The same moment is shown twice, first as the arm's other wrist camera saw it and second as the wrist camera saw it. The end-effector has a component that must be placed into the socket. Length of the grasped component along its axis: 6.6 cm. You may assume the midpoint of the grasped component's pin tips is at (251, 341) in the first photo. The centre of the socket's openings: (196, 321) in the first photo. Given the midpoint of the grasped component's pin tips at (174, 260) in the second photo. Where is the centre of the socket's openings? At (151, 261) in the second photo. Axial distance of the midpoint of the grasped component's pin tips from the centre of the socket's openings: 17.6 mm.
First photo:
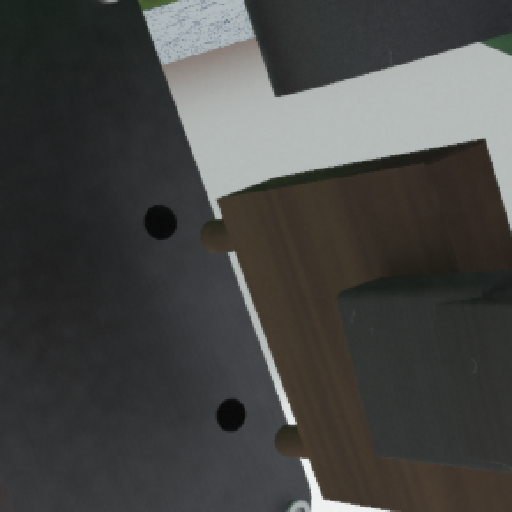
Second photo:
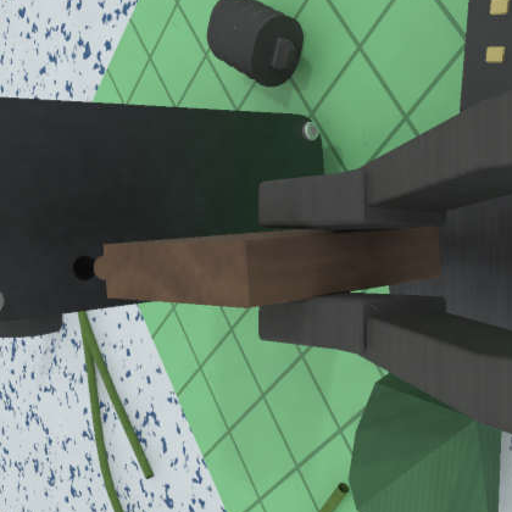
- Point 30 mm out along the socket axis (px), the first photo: (286, 320)
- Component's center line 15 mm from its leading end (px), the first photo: (299, 341)
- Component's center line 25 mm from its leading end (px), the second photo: (232, 260)
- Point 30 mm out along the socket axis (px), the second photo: (214, 261)
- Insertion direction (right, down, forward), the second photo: [-0.69, 0.01, 0.72]
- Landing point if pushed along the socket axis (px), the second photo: (139, 260)
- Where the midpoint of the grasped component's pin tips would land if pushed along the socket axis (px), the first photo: (201, 340)
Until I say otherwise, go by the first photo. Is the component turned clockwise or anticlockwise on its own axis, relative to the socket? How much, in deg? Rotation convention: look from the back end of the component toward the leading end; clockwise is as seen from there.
0 degrees
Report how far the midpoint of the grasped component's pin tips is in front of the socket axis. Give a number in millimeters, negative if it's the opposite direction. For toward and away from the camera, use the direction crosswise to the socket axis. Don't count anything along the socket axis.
-0.9
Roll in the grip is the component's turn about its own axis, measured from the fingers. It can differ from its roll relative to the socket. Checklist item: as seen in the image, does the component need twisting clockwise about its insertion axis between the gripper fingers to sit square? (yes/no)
Yes
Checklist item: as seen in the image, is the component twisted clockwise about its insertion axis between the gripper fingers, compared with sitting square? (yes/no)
No
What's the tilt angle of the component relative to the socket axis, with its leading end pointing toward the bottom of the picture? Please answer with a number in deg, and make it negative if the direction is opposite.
1
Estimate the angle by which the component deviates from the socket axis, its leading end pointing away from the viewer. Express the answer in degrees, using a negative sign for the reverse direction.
0
